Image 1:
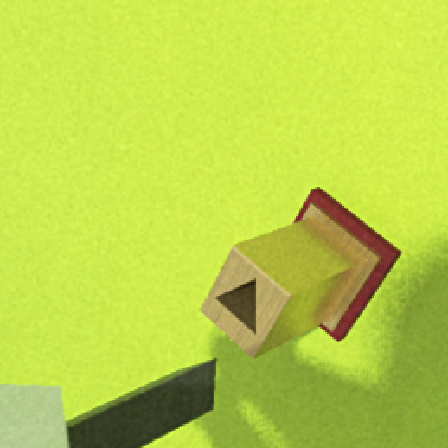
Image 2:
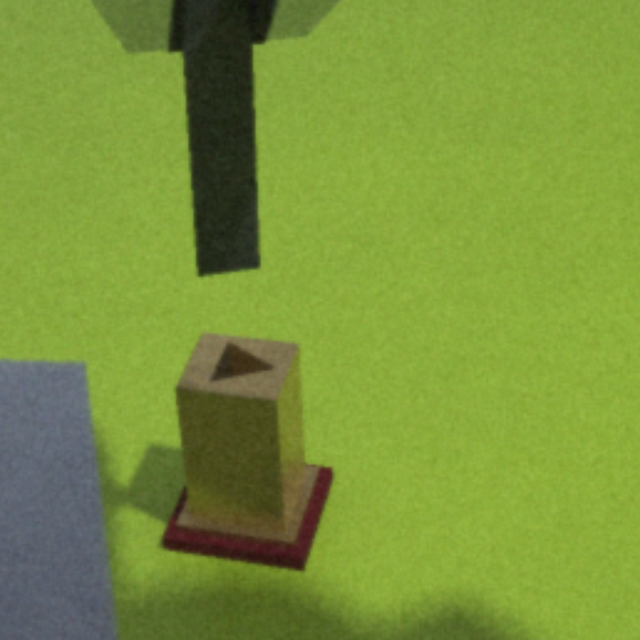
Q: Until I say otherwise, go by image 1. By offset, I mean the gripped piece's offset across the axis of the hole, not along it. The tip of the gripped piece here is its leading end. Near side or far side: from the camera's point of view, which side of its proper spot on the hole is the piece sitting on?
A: Near side
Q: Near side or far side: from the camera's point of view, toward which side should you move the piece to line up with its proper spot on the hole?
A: Far side
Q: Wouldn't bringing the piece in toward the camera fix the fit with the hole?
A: No
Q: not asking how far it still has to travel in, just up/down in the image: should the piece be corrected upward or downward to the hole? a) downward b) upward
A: b
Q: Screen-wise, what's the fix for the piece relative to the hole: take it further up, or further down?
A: Take it further up on the screen.
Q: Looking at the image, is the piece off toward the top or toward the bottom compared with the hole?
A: It's off toward the bottom of the image.
